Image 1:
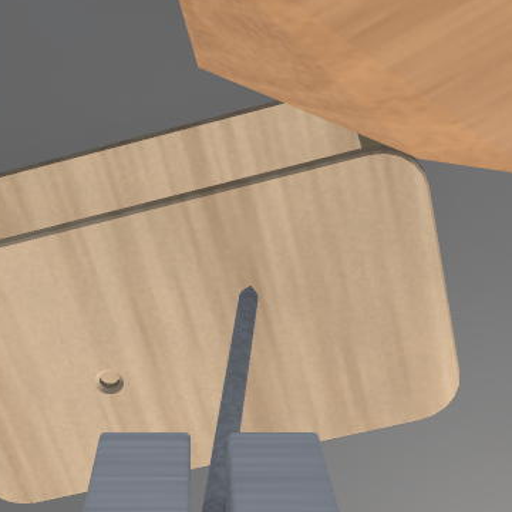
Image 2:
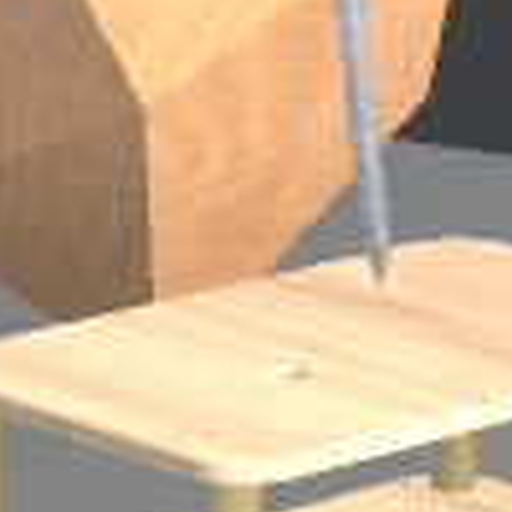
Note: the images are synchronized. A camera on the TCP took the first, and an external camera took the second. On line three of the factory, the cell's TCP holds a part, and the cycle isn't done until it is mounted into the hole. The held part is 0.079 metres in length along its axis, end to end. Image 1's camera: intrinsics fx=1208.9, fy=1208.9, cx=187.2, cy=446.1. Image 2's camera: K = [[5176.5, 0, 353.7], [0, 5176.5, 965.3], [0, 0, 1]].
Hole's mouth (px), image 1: [109, 382]
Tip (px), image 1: [250, 286]
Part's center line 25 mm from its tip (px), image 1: [239, 355]
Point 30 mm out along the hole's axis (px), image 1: [98, 495]
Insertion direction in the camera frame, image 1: [0.00, -0.59, 0.81]
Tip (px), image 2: [381, 284]
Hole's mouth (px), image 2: [286, 372]
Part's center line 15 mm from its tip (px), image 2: [365, 144]
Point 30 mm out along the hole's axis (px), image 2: [294, 80]
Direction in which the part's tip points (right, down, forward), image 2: [0.12, 0.93, 0.34]
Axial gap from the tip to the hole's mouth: 2.1 mm
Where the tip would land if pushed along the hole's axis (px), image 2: [380, 303]
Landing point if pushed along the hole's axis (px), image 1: [249, 280]
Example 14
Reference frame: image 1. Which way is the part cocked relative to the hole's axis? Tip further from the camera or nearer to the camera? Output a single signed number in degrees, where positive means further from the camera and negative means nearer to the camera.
+6.7
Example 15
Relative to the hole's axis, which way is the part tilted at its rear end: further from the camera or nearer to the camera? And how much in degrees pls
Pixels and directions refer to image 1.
6.7° nearer
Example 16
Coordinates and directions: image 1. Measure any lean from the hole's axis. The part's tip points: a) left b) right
b
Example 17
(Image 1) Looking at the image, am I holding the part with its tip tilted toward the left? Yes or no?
No
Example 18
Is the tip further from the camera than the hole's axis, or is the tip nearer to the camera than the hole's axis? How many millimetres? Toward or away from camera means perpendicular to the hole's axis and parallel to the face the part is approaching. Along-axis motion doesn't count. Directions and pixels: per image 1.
19.1 mm nearer
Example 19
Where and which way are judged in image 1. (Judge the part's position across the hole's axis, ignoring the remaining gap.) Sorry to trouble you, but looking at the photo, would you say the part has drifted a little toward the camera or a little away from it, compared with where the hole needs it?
toward
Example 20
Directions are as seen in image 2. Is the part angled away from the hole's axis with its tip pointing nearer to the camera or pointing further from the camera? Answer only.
Nearer
